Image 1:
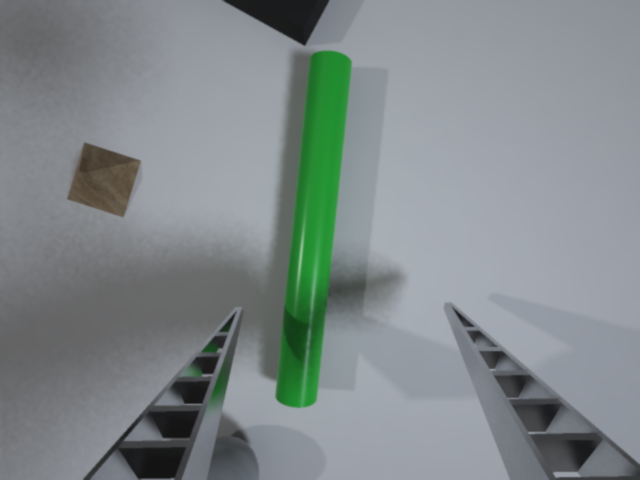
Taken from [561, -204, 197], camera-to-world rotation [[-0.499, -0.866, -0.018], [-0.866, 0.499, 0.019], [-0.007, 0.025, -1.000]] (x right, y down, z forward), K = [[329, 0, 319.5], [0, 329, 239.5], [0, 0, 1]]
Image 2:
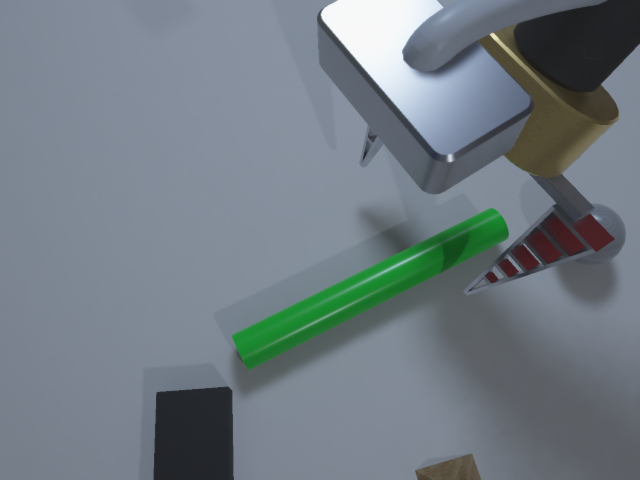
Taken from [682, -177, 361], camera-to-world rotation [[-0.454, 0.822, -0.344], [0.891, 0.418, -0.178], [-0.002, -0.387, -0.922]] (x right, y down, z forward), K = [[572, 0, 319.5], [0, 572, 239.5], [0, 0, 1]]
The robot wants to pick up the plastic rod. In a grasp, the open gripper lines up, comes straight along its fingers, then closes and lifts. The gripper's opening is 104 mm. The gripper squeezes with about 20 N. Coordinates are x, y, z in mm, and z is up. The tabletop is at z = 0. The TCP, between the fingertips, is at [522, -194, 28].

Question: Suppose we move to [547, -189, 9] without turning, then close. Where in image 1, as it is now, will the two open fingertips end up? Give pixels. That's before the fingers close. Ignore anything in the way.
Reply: [222, 267] and [403, 263]

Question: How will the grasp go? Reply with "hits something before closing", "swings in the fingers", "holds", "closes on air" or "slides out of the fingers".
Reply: holds

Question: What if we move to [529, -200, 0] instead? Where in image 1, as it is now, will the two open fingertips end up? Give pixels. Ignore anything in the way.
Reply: [257, 282] and [430, 278]

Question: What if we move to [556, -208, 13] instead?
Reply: [241, 237] and [427, 233]

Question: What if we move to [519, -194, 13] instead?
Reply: [251, 308] and [437, 304]

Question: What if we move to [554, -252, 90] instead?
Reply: [302, 178] and [627, 171]
